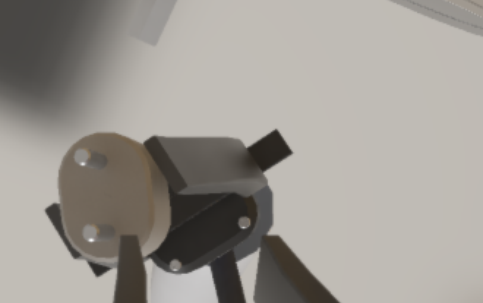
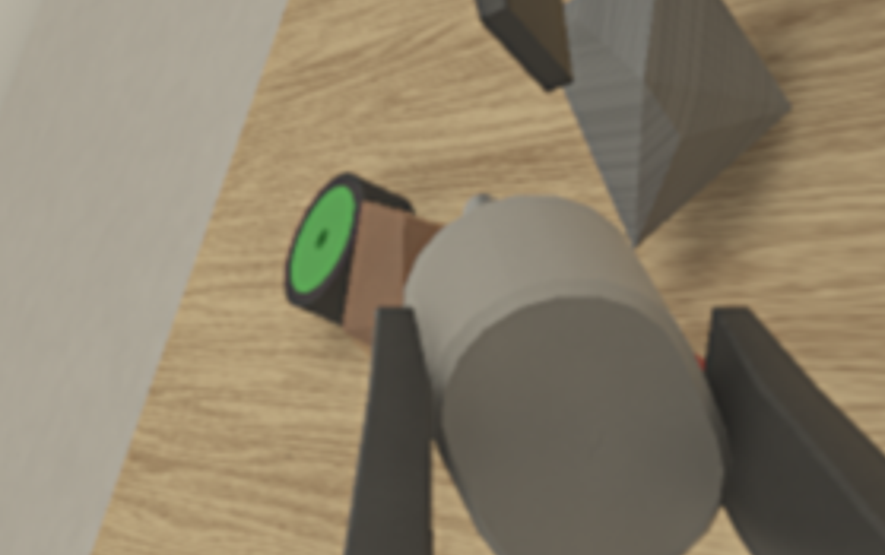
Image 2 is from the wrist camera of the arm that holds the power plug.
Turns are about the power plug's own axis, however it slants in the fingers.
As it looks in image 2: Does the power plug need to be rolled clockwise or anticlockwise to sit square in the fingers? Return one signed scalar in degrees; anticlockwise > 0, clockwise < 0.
-26
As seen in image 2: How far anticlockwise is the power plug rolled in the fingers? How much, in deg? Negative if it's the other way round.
26
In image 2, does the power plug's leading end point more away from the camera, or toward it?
away
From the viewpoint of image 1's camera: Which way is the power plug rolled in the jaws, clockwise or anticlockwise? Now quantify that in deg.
clockwise, 26°
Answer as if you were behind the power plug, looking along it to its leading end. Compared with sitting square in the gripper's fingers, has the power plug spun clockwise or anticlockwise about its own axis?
anticlockwise
